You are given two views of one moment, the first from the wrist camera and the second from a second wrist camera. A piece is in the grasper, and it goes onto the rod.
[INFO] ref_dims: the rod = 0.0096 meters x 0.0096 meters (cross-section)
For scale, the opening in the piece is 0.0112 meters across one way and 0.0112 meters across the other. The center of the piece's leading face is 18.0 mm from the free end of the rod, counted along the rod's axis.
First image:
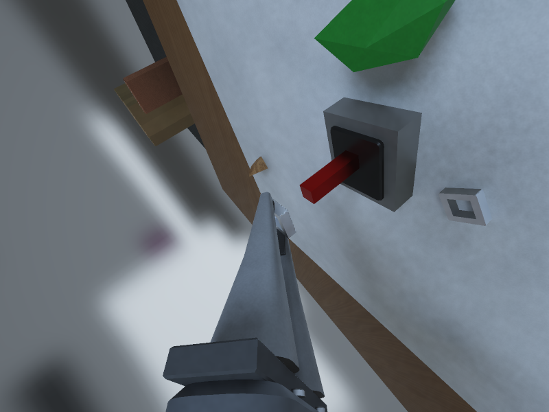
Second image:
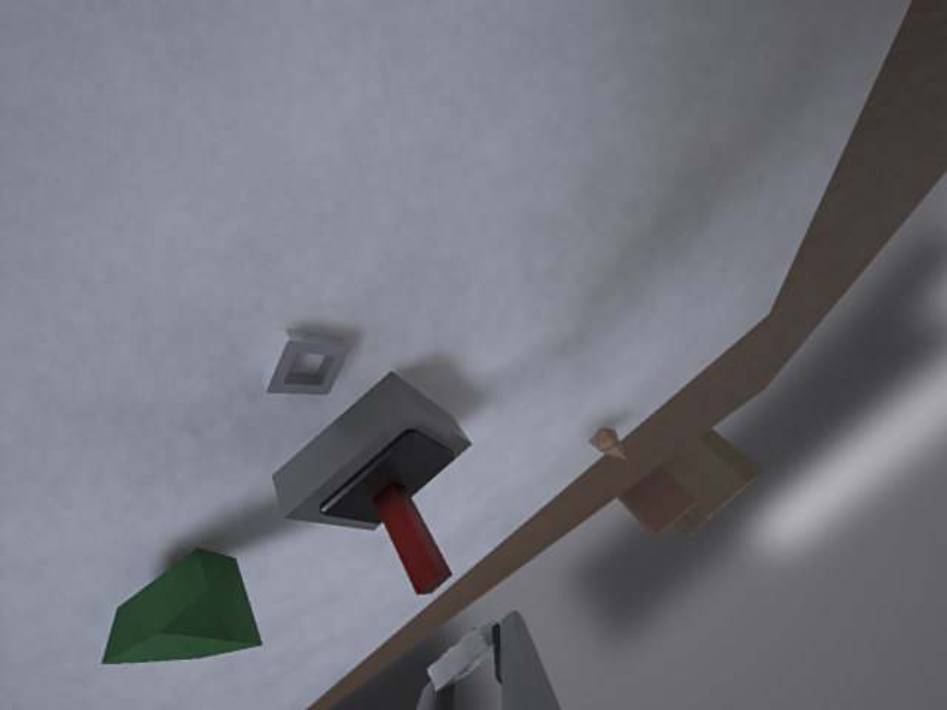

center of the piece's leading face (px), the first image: (282, 213)
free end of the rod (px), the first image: (306, 194)
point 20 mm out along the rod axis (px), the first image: (279, 215)
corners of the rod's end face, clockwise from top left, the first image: (299, 184), (310, 192), (314, 204), (303, 196)
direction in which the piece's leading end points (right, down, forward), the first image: [0.77, -0.58, 0.25]
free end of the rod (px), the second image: (435, 584)
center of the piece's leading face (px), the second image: (464, 642)
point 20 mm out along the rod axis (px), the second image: (468, 650)
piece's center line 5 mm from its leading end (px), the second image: (473, 661)
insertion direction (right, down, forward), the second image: [-0.53, -0.61, 0.59]
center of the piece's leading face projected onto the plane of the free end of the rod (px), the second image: (435, 584)
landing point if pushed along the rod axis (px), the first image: (306, 194)
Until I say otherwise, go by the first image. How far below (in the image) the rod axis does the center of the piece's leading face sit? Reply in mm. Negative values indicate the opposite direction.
0
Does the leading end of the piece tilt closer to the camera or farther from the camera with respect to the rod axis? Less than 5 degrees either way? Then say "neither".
neither
